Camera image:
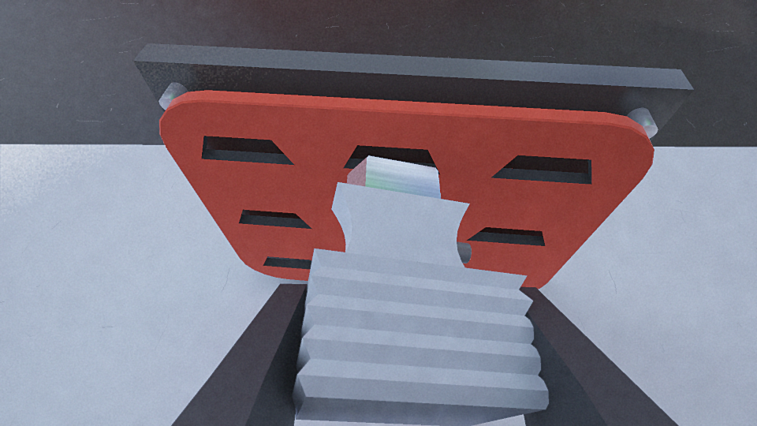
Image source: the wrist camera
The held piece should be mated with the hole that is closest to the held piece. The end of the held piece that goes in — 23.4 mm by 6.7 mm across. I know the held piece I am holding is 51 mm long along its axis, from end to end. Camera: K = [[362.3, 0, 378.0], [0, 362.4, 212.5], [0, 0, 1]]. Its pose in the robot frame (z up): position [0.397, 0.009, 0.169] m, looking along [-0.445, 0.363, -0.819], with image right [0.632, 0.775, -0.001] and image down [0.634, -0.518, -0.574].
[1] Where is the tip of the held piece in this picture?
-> (398, 170)
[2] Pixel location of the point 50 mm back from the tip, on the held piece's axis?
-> (404, 408)
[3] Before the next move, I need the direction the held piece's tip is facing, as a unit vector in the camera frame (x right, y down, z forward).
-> [0.01, -0.81, 0.58]
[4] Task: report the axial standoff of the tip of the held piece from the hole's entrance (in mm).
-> 11.4 mm
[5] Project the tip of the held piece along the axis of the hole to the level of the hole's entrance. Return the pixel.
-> (401, 137)
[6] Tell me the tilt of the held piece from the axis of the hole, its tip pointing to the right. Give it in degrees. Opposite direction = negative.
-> -4
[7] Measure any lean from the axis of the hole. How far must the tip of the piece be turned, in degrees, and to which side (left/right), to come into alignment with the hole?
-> 4 degrees, right
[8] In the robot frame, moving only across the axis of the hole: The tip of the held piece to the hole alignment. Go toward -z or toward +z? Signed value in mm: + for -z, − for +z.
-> 8.4
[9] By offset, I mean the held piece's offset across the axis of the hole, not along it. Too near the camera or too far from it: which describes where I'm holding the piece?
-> Too near the camera.
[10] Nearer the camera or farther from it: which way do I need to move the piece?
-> Farther from it.
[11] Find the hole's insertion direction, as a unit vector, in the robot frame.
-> [-0.72, 0.70, 0.00]
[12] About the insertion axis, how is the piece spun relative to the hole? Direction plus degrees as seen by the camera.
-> CW 13°
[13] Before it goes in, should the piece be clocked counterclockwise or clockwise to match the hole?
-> counterclockwise
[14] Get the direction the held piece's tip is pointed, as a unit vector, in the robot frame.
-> [-0.77, 0.64, -0.01]
